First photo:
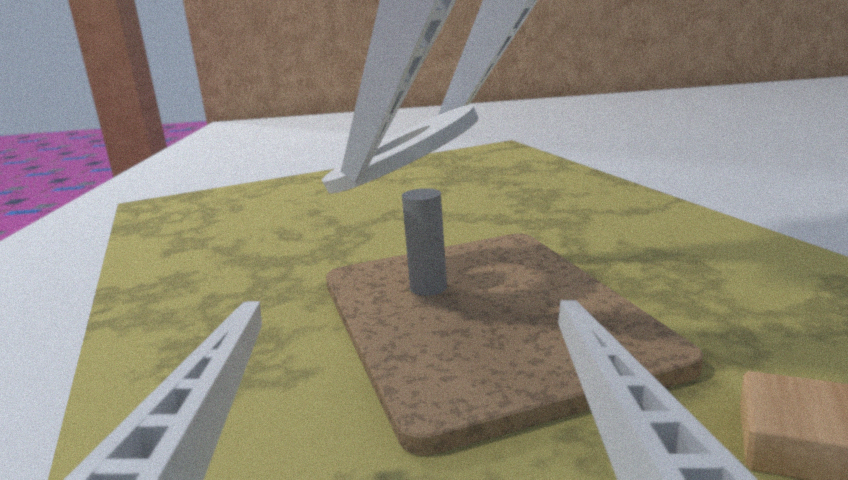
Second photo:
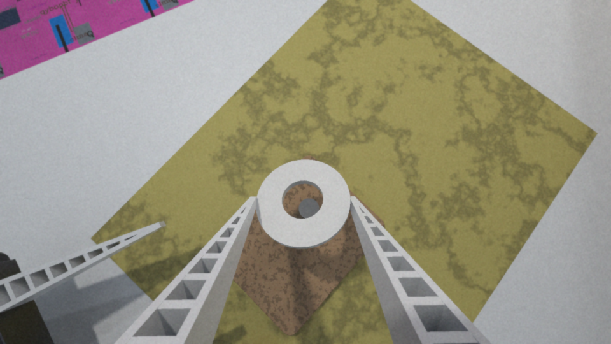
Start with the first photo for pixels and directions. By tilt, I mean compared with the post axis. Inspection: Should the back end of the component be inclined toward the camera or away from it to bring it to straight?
The back end should be inclined 5° toward the camera.
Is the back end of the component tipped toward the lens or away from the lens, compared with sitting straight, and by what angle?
Away from the lens, 5°
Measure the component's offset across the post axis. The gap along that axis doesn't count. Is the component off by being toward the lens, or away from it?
Toward the lens, 1.5 mm.
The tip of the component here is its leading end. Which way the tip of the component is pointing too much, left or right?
It points too much to the right.
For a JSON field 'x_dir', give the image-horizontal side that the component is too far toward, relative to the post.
left
